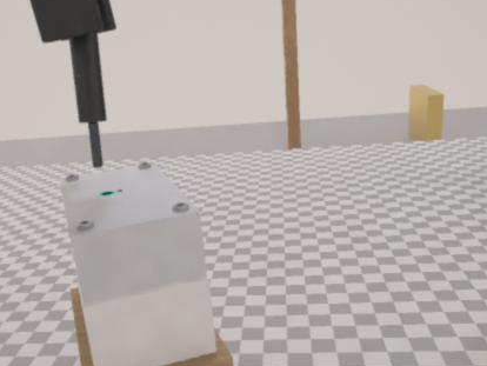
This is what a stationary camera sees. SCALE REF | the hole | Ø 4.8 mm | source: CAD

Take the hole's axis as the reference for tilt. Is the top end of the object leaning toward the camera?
No
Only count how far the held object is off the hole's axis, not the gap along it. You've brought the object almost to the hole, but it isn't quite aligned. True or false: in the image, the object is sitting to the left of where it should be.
True
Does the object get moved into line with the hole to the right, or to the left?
right
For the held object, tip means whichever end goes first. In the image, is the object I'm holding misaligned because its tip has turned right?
No
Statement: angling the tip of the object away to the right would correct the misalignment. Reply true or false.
true
